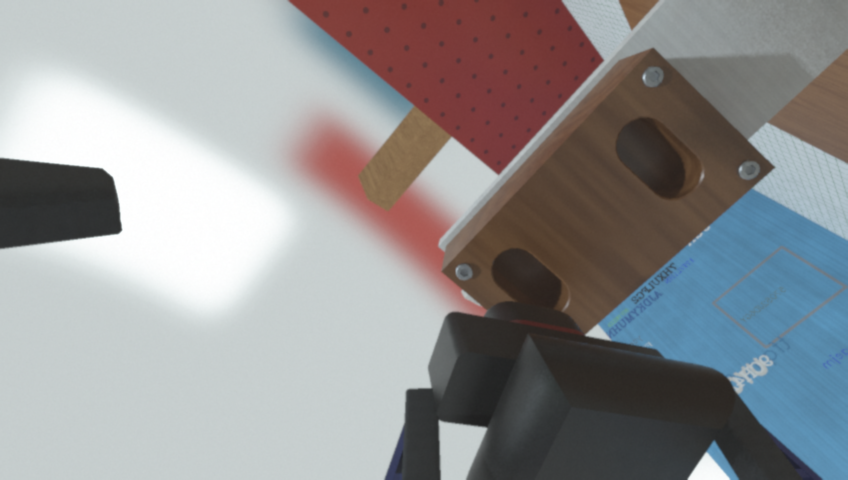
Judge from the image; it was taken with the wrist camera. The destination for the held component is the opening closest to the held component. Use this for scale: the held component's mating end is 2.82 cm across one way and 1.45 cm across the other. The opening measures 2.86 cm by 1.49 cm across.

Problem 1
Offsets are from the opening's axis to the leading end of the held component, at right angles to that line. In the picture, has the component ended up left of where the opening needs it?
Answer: Yes

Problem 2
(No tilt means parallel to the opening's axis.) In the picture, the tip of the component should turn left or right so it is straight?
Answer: right

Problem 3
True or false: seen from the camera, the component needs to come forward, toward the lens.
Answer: True

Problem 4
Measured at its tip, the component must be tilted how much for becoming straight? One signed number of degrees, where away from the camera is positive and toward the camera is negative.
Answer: +11°

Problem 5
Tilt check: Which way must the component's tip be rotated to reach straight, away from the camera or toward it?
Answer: The tip must be rotated 11° away from the camera.

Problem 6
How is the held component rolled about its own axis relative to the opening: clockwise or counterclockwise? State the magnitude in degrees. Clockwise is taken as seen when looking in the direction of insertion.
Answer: counterclockwise, 25°

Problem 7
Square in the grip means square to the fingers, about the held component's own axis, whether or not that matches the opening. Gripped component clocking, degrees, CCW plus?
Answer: -17°

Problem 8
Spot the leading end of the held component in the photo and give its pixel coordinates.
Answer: (526, 326)

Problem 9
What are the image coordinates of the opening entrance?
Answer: (530, 283)

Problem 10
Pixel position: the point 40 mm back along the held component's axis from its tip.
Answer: (593, 441)

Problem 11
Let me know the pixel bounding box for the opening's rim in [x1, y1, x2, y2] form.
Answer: [492, 248, 568, 317]

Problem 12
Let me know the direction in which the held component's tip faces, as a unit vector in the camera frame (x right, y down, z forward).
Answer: [-0.11, -0.39, 0.92]

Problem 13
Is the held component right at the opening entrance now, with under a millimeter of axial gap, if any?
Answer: no

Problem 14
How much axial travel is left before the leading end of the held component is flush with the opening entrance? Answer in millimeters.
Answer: 24 mm

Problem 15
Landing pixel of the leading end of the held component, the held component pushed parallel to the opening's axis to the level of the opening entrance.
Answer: (517, 293)
